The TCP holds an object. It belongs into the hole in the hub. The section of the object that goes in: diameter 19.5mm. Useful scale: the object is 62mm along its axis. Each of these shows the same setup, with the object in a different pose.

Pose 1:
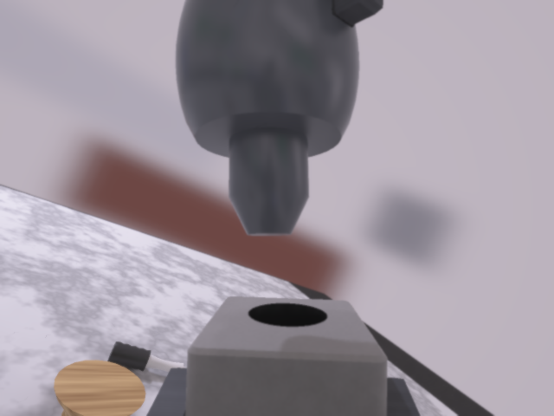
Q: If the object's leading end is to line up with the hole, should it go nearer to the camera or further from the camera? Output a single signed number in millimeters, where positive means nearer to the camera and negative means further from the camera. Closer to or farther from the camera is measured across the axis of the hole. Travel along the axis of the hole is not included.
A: -4.2
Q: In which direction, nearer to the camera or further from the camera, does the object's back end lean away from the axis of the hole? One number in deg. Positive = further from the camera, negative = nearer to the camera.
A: +7
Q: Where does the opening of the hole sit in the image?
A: [287, 313]
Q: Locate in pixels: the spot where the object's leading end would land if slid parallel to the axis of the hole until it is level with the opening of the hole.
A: [267, 318]
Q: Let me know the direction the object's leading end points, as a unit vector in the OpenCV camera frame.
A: [0.01, 0.99, -0.14]
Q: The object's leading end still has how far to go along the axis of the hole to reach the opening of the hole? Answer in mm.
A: 19.9 mm

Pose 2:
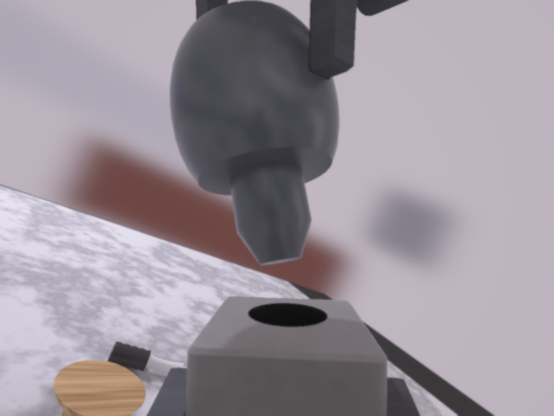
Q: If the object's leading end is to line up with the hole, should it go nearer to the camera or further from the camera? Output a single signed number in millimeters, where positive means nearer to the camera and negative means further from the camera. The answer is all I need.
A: +0.2
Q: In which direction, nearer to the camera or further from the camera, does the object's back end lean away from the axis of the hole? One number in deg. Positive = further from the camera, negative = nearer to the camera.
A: +12
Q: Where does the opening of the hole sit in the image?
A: [287, 313]
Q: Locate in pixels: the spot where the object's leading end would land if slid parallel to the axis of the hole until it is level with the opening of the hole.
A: [279, 313]
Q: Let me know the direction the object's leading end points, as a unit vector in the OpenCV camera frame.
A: [0.16, 0.96, -0.22]
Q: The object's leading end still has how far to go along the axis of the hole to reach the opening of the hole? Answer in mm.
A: 12.9 mm

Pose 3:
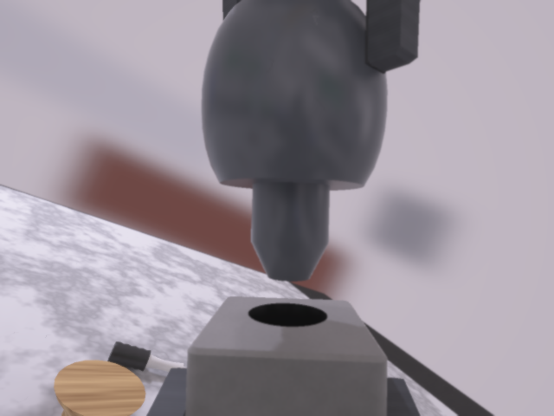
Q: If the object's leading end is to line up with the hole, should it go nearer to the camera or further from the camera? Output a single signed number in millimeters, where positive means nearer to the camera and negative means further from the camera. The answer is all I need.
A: 0.0
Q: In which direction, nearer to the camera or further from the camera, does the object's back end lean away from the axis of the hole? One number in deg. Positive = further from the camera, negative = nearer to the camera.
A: 0
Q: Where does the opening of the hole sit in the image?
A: [287, 313]
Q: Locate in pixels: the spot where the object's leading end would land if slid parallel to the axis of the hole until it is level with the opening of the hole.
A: [287, 313]
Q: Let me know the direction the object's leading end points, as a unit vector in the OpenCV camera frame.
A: [-0.03, 1.00, -0.02]
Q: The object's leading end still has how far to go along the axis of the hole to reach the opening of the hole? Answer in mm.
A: 9.1 mm

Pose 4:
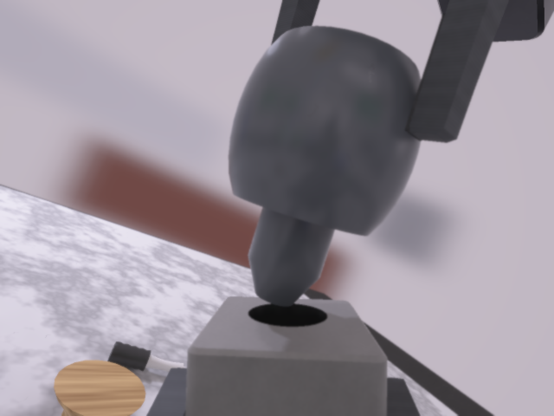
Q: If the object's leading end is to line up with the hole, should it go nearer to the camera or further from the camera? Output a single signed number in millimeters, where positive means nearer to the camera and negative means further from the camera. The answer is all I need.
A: +3.8
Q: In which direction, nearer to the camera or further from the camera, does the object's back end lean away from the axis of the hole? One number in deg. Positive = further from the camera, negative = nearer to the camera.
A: -5
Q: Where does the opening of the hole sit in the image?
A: [287, 313]
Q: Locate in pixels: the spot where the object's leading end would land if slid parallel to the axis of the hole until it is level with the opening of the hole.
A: [273, 308]
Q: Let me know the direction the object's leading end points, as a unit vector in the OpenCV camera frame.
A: [-0.29, 0.95, 0.07]
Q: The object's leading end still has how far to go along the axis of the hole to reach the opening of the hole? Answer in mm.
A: 3.1 mm

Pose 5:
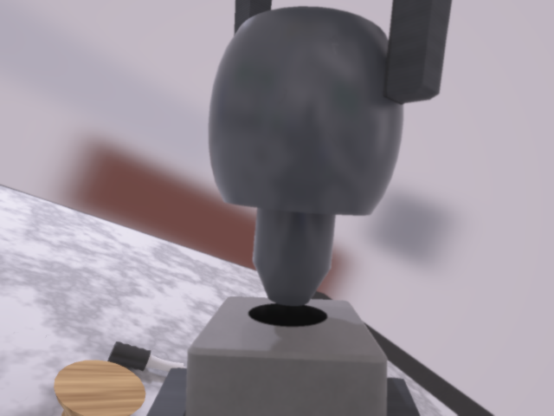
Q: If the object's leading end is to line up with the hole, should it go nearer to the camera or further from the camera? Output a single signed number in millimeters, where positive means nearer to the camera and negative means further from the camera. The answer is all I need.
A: +0.1
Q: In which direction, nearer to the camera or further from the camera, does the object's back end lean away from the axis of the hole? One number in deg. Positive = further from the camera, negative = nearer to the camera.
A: -4
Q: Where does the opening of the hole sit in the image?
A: [287, 313]
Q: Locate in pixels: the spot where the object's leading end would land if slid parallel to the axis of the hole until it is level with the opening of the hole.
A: [288, 313]
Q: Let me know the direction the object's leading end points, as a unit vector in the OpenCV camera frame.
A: [-0.09, 0.99, 0.06]
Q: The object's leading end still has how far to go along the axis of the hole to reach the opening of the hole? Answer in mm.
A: 3.8 mm

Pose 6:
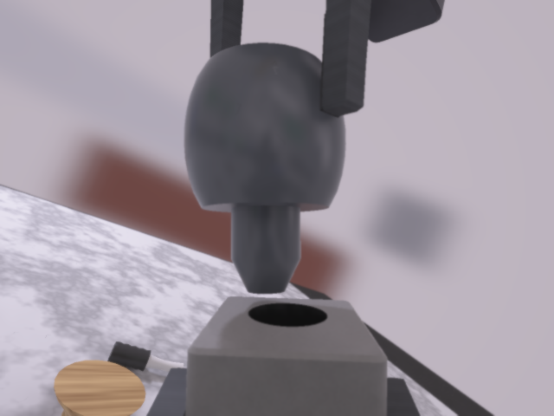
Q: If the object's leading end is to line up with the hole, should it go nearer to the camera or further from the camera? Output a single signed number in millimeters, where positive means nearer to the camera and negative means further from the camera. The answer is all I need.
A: +9.1
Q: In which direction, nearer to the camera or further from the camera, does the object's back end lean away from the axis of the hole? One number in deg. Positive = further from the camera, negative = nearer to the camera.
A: +4
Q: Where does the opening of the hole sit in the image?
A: [287, 313]
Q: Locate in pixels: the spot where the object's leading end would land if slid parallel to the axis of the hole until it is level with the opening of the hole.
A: [265, 303]
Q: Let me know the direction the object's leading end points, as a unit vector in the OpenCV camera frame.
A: [0.01, 1.00, -0.08]
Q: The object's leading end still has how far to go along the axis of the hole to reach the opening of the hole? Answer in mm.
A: 3.4 mm

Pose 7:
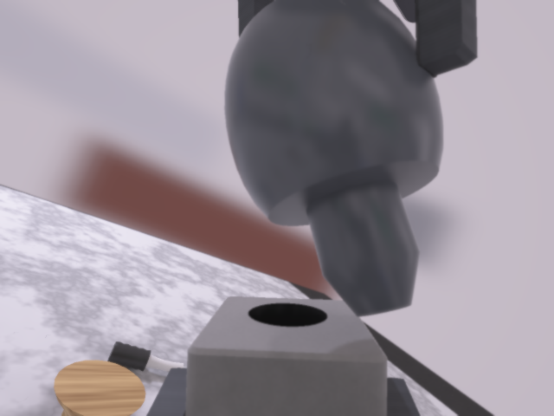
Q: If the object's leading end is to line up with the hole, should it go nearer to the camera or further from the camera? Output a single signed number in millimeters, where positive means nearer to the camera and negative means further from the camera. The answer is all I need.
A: -16.2
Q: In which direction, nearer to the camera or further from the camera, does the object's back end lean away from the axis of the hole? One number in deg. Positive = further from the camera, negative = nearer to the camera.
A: +13
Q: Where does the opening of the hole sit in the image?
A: [287, 313]
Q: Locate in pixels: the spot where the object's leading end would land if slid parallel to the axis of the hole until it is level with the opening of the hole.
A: [382, 346]
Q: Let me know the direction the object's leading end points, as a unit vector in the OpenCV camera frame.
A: [0.22, 0.94, -0.28]
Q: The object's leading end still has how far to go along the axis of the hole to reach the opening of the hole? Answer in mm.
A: 6.8 mm

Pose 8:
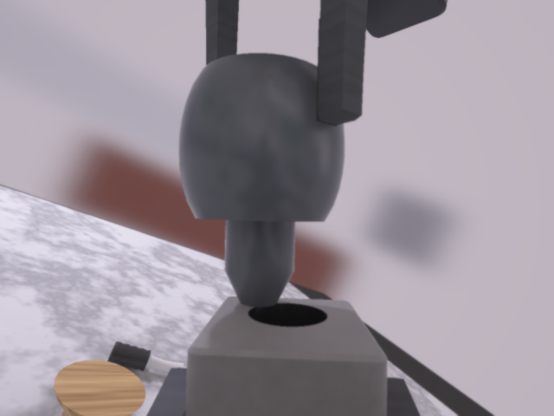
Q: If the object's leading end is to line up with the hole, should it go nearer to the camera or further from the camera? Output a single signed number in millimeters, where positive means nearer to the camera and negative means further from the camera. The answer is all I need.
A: +9.8
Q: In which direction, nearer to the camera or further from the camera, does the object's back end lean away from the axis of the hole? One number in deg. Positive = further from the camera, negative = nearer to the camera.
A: 0
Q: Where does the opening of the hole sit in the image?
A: [287, 313]
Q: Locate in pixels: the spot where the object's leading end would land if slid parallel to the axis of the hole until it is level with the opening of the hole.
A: [258, 302]
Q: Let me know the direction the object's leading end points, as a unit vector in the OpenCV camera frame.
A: [-0.03, 1.00, -0.02]
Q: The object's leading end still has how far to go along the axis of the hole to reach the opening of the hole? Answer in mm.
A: 0.2 mm
